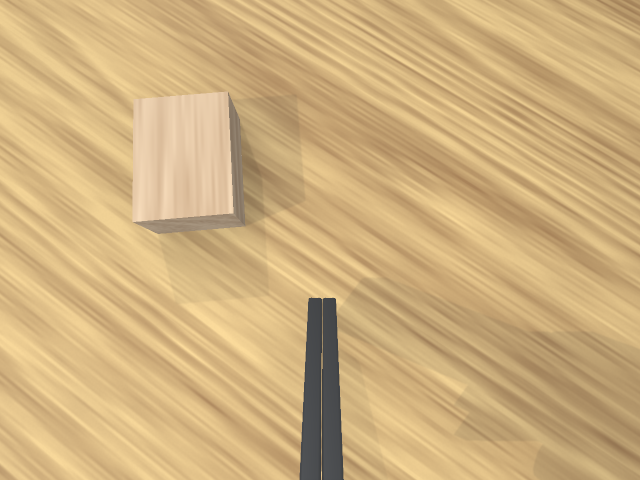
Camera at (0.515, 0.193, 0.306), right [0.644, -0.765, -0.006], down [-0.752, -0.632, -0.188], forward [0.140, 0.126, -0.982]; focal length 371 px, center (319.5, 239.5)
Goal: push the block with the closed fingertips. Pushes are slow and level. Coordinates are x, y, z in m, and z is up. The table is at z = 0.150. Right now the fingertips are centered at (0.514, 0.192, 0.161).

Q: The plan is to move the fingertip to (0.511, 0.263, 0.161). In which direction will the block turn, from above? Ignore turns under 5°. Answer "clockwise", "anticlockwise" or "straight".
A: clockwise

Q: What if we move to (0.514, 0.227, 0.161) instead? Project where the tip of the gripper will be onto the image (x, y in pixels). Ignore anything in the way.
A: (253, 256)

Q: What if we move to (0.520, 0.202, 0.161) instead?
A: (313, 285)

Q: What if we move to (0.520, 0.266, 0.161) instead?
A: (193, 183)

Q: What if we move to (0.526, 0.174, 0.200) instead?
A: (400, 324)

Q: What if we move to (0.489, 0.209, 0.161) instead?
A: (244, 336)
